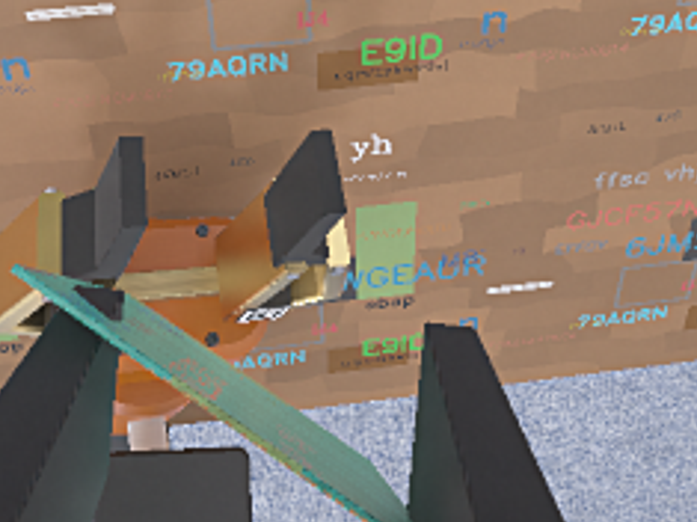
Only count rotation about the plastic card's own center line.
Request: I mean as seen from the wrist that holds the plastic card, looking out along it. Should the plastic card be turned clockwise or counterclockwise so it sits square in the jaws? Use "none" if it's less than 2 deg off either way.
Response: counterclockwise
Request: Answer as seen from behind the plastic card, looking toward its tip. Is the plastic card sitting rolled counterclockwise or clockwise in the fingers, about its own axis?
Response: clockwise
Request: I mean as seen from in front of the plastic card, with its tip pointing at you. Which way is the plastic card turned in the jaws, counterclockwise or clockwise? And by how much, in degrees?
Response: 25 deg counterclockwise
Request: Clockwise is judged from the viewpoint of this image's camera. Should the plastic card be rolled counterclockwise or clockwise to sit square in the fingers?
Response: counterclockwise
